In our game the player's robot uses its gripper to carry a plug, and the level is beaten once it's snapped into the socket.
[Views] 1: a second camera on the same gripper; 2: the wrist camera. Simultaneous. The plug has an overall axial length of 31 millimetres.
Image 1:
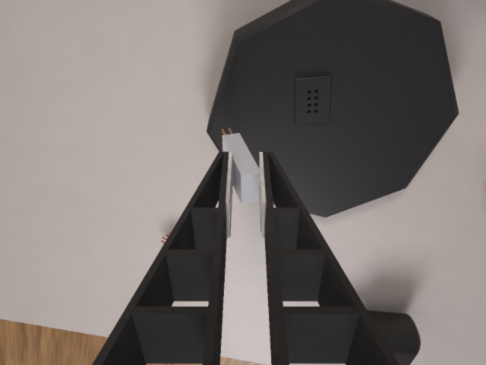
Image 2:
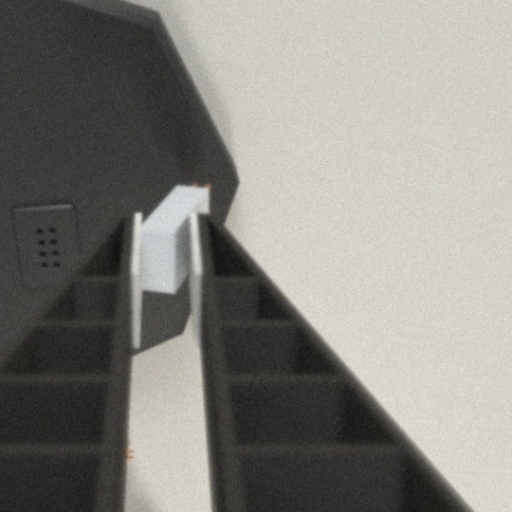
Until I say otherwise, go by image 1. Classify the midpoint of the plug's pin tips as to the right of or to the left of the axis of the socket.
Left
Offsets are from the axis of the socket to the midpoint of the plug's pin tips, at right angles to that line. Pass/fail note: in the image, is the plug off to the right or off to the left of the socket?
Off to the left
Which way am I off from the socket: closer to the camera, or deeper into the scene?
Deeper into the scene.
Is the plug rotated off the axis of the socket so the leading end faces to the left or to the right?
Left
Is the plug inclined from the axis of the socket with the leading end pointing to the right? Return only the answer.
No
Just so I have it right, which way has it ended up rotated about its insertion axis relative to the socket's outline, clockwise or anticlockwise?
Clockwise
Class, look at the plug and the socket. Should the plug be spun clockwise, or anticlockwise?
anticlockwise
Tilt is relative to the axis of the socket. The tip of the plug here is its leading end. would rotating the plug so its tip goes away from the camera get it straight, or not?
yes
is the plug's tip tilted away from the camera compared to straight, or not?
no
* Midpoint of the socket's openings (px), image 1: (312, 101)
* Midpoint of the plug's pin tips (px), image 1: (226, 138)
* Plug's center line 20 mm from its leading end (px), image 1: (241, 169)
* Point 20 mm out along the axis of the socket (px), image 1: (321, 128)
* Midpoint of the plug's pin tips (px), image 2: (201, 204)
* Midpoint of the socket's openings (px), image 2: (48, 248)
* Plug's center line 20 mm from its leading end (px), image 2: (173, 239)
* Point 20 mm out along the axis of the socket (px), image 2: (36, 290)
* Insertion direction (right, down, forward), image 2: [0.00, -0.40, 0.92]
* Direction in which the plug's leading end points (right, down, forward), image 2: [0.28, -0.36, 0.89]
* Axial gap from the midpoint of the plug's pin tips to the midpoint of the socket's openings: 5.7 mm
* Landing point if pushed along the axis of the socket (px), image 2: (200, 194)
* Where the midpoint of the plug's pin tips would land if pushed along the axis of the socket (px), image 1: (227, 131)
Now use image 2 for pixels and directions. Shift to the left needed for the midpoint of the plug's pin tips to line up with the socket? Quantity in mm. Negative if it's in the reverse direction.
+29.5
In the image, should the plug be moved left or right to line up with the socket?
Left
